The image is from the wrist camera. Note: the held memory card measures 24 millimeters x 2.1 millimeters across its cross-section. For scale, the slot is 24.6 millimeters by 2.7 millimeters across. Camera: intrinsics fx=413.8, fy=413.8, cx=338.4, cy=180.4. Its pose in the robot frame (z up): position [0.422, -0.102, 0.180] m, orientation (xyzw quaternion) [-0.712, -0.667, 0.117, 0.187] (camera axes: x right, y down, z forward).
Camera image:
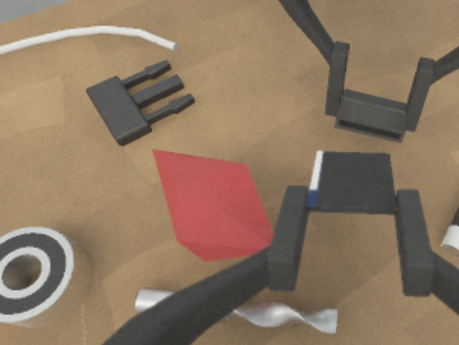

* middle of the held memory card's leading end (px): (353, 154)
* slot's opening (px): (369, 129)
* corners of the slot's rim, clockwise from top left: (339, 119), (400, 134), (399, 139), (338, 125)
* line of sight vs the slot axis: 32.6°
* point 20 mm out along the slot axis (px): (364, 159)
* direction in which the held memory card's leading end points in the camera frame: [0.05, -0.52, 0.85]
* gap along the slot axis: 27.2 mm
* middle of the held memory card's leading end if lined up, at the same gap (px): (362, 172)
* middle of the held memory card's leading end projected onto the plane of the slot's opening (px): (361, 113)
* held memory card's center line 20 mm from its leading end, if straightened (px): (345, 194)

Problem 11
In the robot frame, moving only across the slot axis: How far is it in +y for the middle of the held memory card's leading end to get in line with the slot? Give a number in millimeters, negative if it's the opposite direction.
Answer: 3.6

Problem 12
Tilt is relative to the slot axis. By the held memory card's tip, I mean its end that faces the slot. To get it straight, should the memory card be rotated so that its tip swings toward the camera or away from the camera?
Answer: Toward the camera

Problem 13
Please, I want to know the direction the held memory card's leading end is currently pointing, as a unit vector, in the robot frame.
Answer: [-0.82, 0.16, -0.55]

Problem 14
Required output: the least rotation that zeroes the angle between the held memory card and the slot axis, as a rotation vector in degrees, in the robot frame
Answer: [4, 8, -4]

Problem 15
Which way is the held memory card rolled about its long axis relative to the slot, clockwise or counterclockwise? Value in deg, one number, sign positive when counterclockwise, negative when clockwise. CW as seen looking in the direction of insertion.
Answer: 10.8

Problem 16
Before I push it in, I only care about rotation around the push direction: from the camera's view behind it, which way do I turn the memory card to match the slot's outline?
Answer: Clockwise

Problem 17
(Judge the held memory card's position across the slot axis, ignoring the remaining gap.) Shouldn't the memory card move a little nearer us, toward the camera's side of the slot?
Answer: No

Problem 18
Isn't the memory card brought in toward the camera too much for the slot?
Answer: Yes

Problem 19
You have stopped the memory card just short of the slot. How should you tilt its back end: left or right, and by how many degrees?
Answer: Left, 4.5°

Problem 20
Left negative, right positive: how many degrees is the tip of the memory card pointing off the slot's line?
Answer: -4.5°
